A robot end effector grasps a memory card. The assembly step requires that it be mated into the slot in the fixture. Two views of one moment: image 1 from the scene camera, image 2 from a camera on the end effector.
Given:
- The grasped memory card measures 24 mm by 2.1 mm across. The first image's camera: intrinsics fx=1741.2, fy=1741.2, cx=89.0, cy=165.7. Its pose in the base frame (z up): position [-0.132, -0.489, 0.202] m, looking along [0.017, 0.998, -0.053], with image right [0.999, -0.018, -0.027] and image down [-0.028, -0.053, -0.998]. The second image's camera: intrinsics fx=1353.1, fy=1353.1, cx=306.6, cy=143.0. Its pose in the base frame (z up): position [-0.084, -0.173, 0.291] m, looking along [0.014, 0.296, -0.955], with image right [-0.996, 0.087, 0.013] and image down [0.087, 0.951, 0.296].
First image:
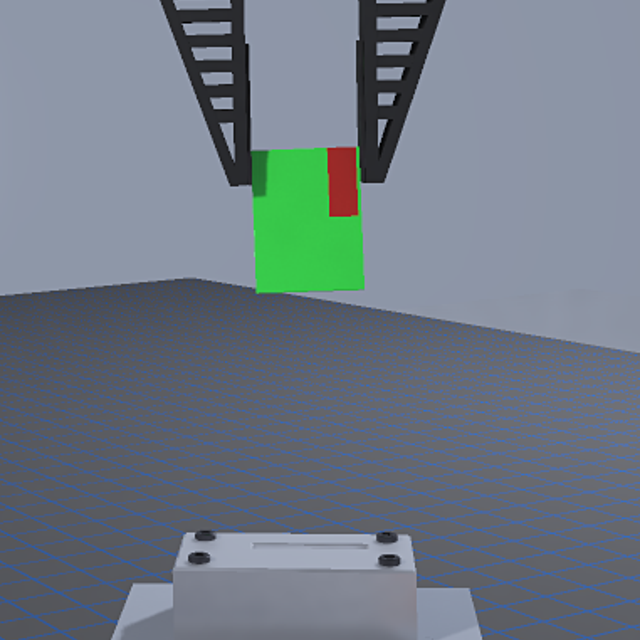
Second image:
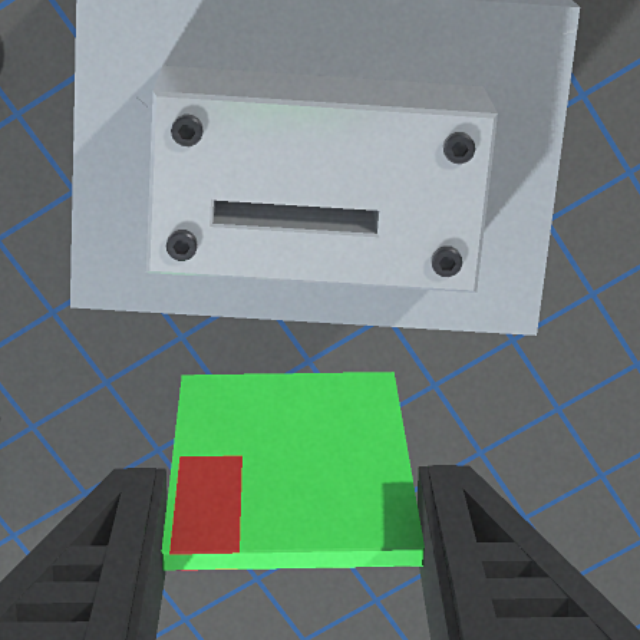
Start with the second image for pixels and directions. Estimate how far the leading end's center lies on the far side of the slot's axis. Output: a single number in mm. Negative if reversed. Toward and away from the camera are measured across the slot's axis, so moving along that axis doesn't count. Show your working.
The second image: leading end at [288, 380], slot at [295, 218]
The first image: leading end at [310, 291], slot at [309, 546]
Let g be the gap along the axis, d the offset away from the second image's camera, and s the offset to the right in the second image
s ≈ -1.1 mm
In the second image it looks 18.4 mm out along the axis: 0.35 g + 0.94 d + 0.01 s = 18.4
In the first image it looks 55.7 mm out along the axis: 0.96 g + 0.27 d - 0.01 s = 55.7
Solving: g = 58.6 mm, d = -2.2 mm
Answer: -2.2
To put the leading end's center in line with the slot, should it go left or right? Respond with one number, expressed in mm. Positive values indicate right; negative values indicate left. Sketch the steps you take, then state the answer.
Leading end at [288, 380], slot at [295, 218]
Gap along the axis ≈ 58.3 mm
Pushed straight in, it lands at [288, 206]
Its miss has a component of 7.3 px left
Scale that way ≈ 6.46 px/mm
Offset = 7.3 / 6.46 = 1.1 mm
Answer: 1.1
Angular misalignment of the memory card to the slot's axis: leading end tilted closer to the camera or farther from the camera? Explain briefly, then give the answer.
If it were straight, the memory card would be seen about 27° from end-on
It's seen about 30° from end-on
Its tail end leans 30 - 27 = 3° farther from the camera, so its leading end points closer to the camera
Answer: closer
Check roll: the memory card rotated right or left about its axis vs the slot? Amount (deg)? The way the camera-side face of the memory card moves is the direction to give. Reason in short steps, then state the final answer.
Across its leading end, its midline runs from [182, 382] to [393, 379]
Matched to the slot, that would run from [182, 375] to [393, 385]
So it's rolled about 4° left
Answer: left, 4°
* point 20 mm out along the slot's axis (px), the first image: [308, 458]
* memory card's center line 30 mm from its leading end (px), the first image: [304, 157]
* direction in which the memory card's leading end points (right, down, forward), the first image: [0.04, 1.00, 0.00]
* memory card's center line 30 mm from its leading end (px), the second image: [293, 546]
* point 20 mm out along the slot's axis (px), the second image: [296, 267]
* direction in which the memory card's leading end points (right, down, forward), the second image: [-0.03, -0.35, 0.94]
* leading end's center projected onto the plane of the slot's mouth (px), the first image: [315, 548]
